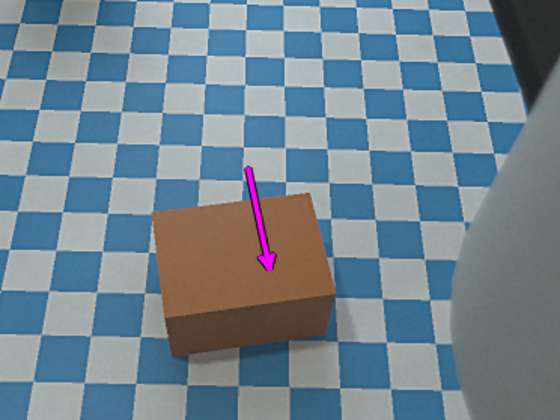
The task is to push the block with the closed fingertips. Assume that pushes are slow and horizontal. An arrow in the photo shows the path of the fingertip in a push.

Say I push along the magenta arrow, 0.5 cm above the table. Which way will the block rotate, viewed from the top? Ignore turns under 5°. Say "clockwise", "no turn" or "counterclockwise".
clockwise
